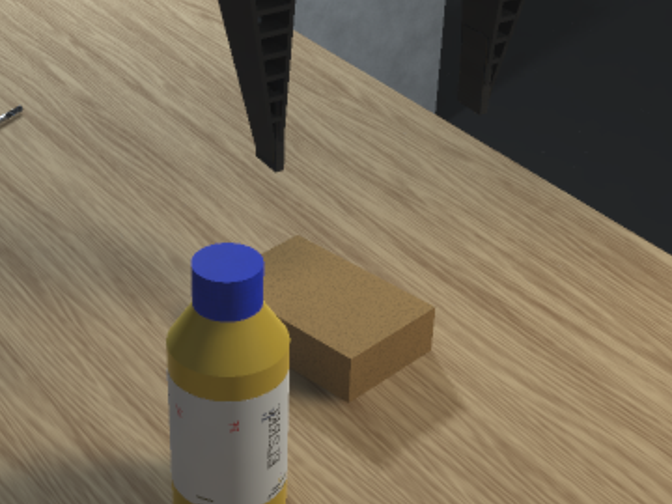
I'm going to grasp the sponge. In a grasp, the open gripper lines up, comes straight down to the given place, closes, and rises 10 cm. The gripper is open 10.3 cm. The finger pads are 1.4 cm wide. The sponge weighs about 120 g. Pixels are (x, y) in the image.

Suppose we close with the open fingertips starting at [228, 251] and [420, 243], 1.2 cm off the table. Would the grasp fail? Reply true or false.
true
